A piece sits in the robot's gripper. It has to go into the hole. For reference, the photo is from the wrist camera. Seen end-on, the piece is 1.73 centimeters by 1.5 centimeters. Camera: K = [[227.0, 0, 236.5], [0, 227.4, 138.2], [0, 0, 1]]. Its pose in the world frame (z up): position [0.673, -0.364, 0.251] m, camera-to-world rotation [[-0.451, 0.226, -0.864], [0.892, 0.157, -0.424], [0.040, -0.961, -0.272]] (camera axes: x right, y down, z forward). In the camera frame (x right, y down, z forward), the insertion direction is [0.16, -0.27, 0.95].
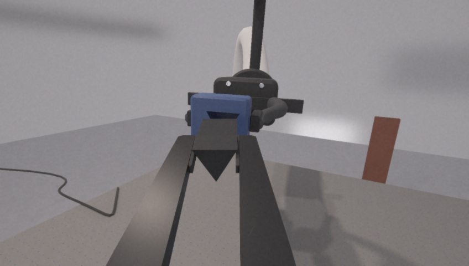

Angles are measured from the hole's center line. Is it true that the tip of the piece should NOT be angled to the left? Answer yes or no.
yes
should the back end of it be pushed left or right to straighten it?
left
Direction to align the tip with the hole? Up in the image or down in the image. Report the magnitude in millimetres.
Up, 0.2 mm
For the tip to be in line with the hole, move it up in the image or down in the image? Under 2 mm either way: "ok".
ok
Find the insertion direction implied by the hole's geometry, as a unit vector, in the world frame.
[-0.95, -0.30, 0.01]
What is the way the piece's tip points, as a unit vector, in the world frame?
[-0.87, -0.45, 0.19]
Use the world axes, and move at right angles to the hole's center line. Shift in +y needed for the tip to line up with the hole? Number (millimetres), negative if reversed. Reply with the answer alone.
-1.8
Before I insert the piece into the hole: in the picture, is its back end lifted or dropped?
Dropped
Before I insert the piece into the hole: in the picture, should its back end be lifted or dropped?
Lifted
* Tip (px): [220, 127]
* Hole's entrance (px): [222, 122]
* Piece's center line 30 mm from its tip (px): [215, 159]
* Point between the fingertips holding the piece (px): [217, 138]
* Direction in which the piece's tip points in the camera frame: [0.00, -0.45, 0.89]
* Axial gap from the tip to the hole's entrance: 13.1 mm
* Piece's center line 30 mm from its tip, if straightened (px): [202, 145]
